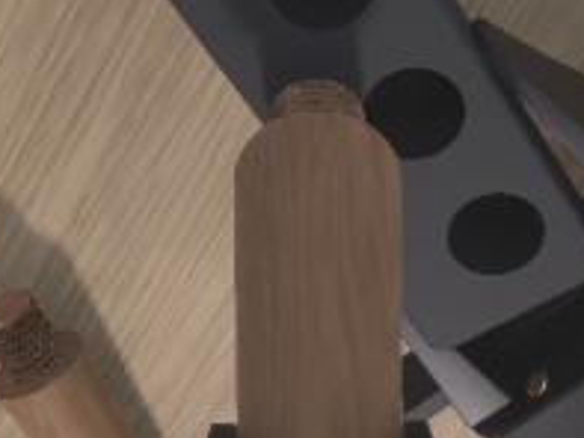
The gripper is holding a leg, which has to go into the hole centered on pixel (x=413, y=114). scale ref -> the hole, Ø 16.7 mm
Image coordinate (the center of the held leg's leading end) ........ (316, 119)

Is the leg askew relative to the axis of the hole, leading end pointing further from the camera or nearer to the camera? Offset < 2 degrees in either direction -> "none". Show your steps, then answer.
If it were straight, the leg would be seen about 27° from end-on
It's seen about 31° from end-on
Its rear end leans 31 - 27 = 4° further from the camera, so its leading end points nearer to the camera
Answer: nearer
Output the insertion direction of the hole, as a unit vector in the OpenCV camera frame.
[0.01, -0.49, 0.87]
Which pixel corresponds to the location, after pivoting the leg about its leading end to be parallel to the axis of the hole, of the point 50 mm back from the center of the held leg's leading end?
(319, 300)
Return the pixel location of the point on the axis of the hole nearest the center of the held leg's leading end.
(414, 116)
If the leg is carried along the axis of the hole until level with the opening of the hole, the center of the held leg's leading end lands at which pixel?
(316, 117)
